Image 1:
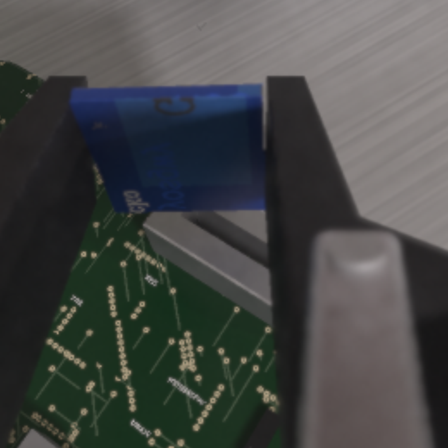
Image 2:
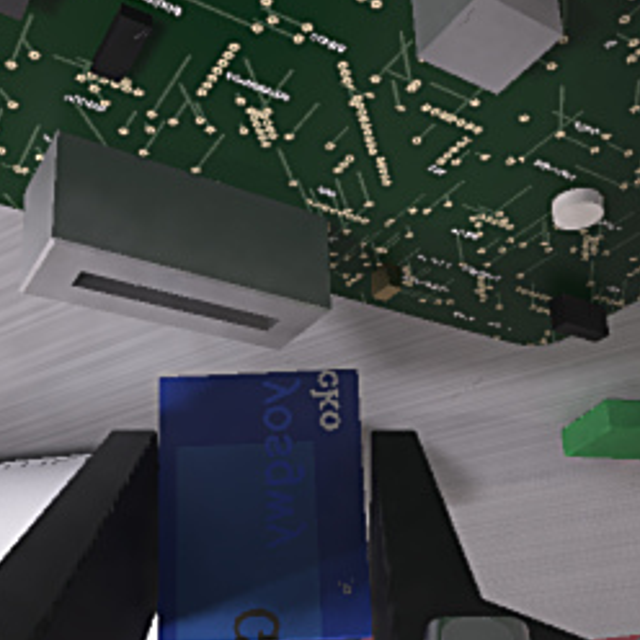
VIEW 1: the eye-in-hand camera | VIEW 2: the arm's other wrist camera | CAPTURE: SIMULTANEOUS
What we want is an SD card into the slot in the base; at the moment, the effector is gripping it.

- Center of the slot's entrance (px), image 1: (249, 245)
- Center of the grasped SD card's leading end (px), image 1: (191, 206)
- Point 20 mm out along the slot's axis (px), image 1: (244, 198)
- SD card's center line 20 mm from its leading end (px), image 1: (176, 141)
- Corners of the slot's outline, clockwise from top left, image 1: (192, 198), (322, 276), (310, 295), (180, 215)
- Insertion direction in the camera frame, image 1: [0.05, 0.50, 0.86]
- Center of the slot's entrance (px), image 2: (180, 303)
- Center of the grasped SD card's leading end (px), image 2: (259, 375)
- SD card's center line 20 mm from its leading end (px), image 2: (263, 537)
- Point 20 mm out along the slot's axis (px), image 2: (180, 461)
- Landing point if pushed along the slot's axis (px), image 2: (257, 314)
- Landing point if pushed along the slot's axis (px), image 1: (196, 224)

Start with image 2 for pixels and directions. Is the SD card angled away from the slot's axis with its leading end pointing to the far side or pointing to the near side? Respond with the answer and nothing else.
Near side

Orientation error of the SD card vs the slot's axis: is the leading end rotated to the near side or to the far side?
Near side

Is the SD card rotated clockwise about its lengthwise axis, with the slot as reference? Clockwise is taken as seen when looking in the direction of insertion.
No

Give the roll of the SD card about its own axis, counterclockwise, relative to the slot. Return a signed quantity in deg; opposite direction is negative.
+33

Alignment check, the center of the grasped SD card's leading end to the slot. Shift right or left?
Left

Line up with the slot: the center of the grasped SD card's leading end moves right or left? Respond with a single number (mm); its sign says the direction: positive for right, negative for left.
-9.3

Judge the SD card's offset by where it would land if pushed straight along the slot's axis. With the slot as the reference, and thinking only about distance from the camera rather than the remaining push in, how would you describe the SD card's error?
Further from the camera than the target

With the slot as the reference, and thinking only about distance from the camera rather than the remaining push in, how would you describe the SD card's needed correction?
Closer to the camera

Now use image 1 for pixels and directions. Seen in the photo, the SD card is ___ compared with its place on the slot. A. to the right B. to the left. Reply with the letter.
B

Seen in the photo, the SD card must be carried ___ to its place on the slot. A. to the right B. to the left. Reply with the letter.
A
